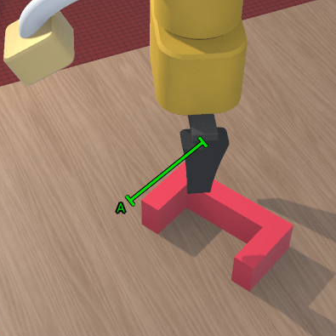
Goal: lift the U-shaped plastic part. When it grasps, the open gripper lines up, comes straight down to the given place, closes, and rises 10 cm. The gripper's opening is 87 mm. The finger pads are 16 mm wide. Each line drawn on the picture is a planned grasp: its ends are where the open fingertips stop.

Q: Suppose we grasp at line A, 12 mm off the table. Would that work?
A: No.
